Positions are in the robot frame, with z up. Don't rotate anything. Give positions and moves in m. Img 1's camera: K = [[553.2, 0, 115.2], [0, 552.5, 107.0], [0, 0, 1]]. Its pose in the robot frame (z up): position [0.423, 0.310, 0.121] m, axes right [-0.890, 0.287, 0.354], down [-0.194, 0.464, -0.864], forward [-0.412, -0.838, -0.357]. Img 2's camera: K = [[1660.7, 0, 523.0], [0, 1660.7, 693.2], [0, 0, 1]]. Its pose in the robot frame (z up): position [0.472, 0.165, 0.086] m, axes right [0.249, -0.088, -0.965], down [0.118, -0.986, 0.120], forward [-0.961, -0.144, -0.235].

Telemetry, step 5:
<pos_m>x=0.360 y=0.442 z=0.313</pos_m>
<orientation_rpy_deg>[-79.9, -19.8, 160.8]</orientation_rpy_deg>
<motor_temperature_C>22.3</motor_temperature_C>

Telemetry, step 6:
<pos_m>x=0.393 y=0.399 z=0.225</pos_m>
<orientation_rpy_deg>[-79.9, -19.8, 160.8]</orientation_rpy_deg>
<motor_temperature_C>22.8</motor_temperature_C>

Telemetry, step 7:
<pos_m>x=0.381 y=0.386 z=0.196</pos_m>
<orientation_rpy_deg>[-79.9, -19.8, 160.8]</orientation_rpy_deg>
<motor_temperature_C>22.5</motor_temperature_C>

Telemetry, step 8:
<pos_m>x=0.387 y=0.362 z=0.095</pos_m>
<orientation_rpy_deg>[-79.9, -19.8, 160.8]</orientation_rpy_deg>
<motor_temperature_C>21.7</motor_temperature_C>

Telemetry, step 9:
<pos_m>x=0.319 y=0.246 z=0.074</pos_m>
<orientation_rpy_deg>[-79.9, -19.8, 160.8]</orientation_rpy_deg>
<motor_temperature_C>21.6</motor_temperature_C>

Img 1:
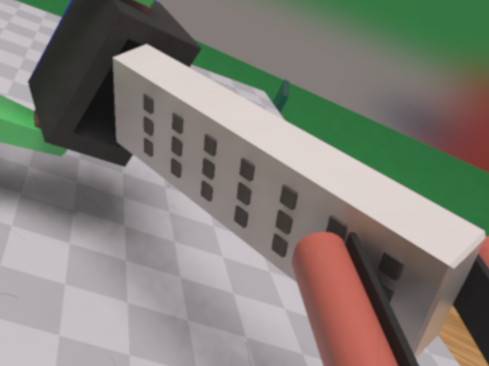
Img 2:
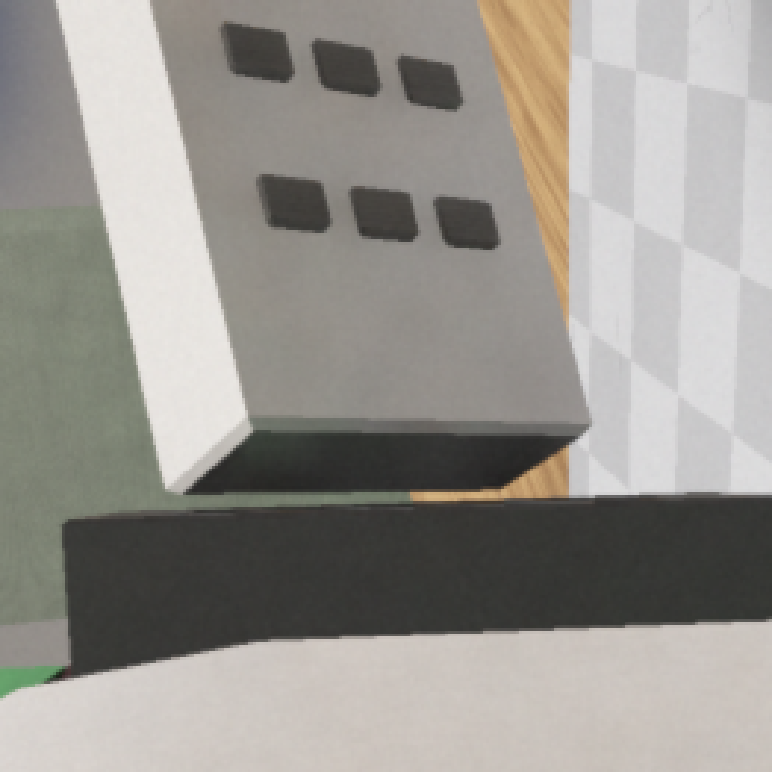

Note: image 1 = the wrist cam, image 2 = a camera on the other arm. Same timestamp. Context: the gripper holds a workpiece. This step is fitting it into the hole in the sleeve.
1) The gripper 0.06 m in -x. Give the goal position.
x=0.259 y=0.246 z=0.074
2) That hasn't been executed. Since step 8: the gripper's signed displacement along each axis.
x=-0.068 y=-0.116 z=-0.021
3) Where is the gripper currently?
x=0.319 y=0.246 z=0.074
